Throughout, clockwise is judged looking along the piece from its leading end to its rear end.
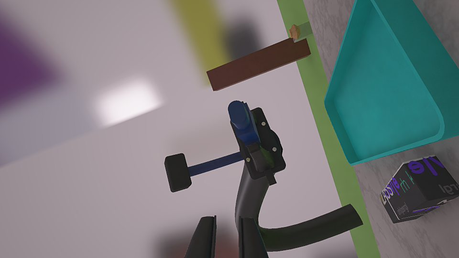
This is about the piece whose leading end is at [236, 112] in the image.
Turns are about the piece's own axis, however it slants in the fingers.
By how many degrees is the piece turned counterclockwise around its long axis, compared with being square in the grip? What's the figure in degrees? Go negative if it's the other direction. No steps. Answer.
-6.1
